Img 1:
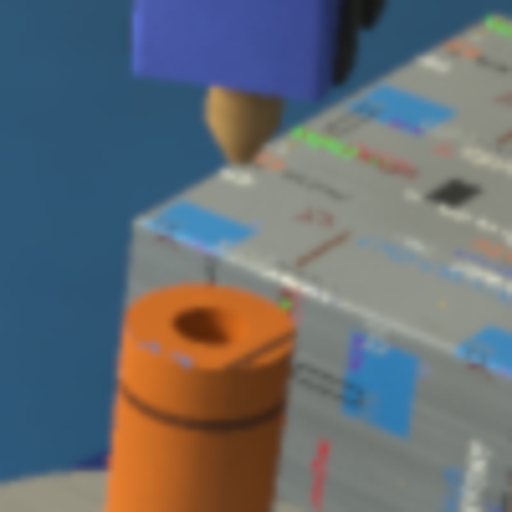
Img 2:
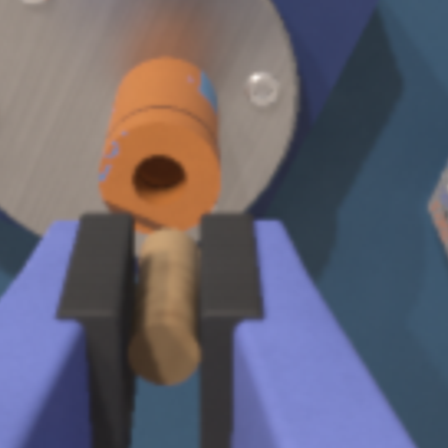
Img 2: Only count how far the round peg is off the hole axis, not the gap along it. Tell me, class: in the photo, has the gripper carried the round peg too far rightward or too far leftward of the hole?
It has carried it too far rightward.
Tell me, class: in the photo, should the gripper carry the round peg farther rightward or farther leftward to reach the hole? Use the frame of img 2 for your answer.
It should carry it farther leftward.
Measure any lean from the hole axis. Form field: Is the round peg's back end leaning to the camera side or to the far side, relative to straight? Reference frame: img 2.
The back end leans 2° to the camera side.
